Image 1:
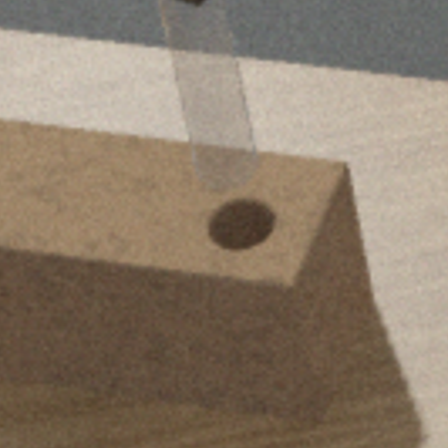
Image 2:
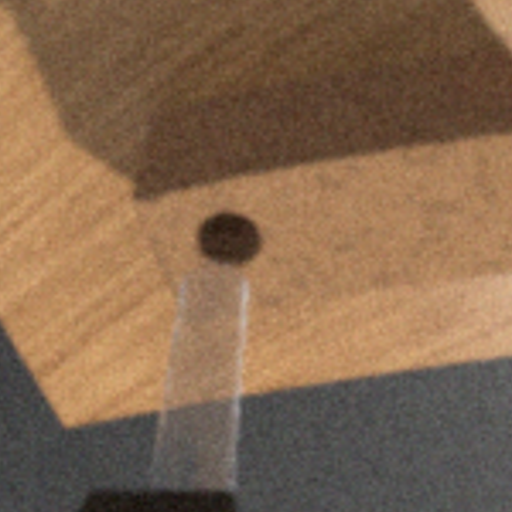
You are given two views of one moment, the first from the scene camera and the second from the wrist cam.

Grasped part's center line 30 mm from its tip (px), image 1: (198, 29)
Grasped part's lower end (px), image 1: (228, 169)
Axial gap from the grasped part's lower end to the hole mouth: 14 mm
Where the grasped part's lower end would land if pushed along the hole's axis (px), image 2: (219, 231)
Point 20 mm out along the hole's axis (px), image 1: (220, 131)
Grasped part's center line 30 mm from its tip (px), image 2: (197, 434)

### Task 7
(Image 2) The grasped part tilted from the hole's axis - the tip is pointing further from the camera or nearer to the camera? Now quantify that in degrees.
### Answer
Further, 1.2 degrees
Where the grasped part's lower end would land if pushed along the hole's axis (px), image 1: (242, 234)

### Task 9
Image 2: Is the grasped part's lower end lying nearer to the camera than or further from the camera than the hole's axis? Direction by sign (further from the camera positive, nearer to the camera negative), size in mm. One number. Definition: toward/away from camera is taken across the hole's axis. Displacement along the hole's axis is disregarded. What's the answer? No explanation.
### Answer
-2
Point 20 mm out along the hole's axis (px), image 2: (223, 320)
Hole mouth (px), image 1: (241, 223)
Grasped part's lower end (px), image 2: (215, 285)

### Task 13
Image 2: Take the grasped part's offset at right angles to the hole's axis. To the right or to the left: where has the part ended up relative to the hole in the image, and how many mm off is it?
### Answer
To the left, 1 mm

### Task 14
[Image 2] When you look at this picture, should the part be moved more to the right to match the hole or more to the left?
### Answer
right
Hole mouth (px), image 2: (227, 240)
